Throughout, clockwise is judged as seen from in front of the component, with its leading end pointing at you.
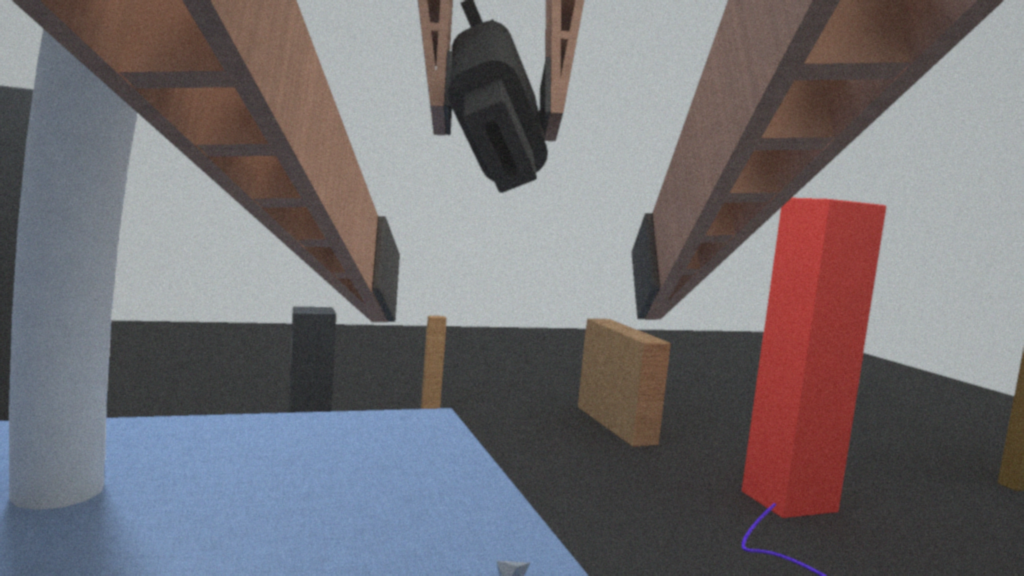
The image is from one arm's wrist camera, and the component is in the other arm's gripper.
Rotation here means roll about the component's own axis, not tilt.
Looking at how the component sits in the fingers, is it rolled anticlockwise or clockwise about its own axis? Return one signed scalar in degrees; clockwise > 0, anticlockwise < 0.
-26
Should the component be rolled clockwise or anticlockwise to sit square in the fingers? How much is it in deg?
Clockwise, 26 degrees
